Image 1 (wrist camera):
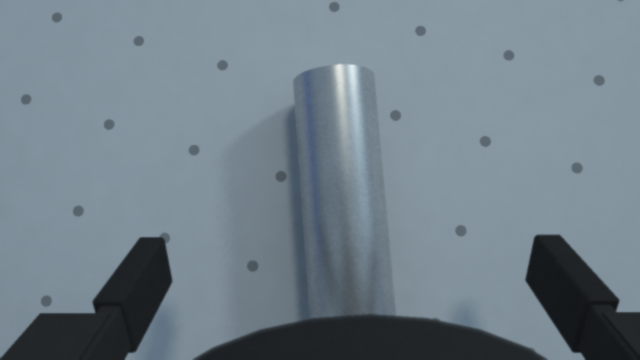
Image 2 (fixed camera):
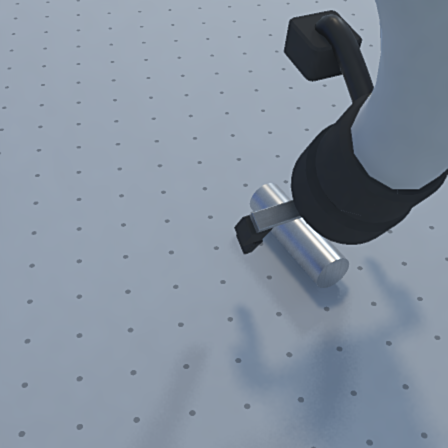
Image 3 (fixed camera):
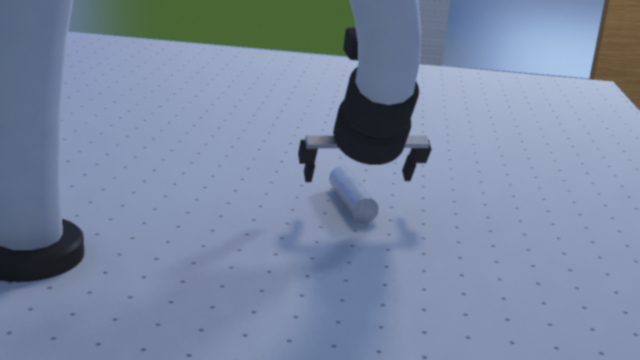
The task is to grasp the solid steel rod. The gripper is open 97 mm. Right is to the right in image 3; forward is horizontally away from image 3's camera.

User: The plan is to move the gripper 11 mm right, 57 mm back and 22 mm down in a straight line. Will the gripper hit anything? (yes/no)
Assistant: no
